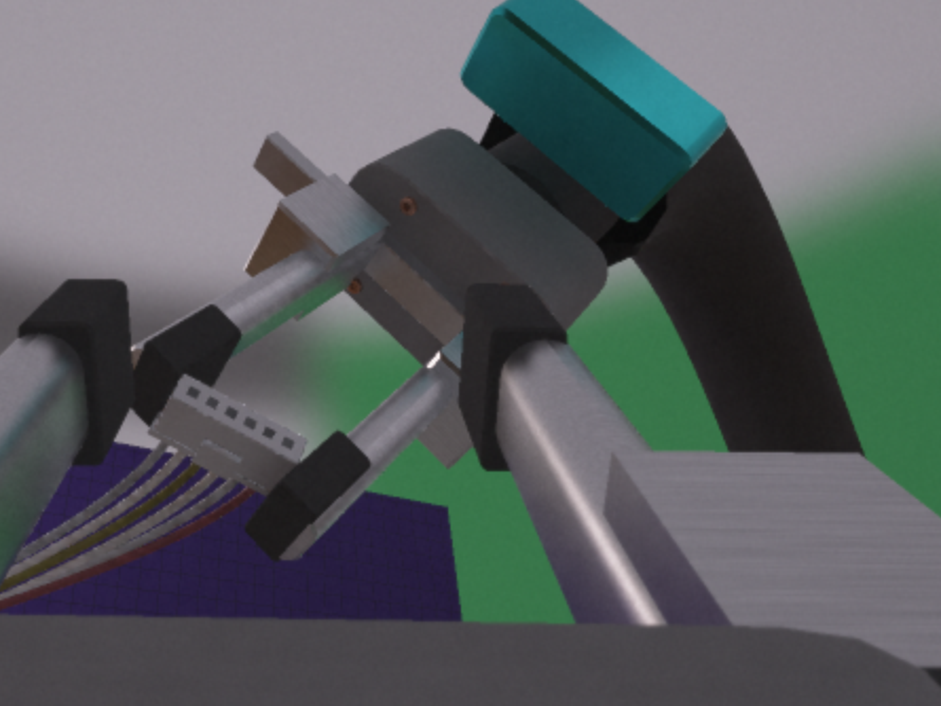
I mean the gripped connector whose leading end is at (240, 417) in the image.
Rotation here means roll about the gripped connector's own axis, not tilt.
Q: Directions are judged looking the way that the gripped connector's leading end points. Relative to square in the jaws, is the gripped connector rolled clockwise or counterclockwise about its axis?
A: clockwise
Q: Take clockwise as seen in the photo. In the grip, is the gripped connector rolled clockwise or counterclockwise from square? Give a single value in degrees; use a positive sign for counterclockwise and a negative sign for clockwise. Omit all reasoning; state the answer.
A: 22
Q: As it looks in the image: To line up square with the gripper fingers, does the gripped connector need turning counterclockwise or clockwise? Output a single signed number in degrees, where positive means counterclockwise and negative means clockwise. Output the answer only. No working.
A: -22
